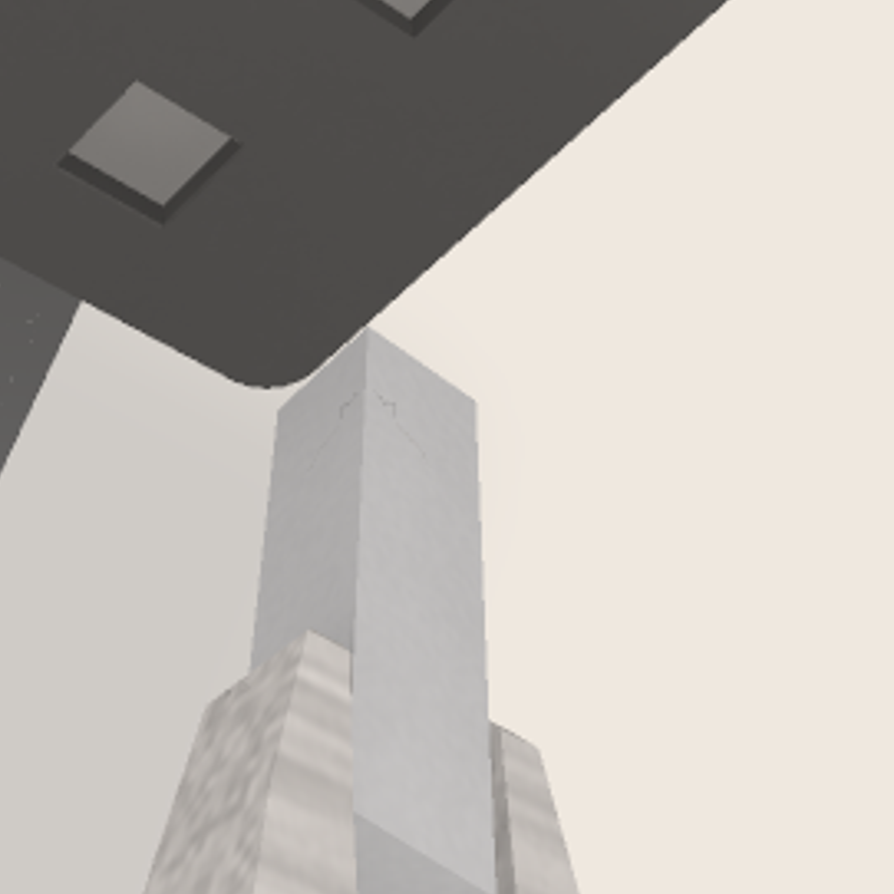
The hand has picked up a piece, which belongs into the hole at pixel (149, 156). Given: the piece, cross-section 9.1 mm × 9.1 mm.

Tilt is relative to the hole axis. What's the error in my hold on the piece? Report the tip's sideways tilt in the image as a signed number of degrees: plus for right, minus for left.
6°
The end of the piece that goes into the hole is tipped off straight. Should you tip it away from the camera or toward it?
toward
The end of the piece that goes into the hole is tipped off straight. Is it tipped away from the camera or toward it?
away
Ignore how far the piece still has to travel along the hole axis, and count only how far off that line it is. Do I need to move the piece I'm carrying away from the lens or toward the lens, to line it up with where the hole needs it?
I need to move it away from the lens.
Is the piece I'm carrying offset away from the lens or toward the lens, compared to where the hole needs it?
It's offset toward the lens.
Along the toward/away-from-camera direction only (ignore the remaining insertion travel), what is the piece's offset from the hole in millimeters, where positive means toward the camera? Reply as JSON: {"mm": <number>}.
{"mm": 1.0}
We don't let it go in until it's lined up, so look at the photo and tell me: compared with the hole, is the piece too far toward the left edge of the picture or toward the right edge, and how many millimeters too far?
Toward the right edge, 15.7 mm
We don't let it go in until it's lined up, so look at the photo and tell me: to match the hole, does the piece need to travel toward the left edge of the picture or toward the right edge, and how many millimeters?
Toward the left edge, 15.7 mm
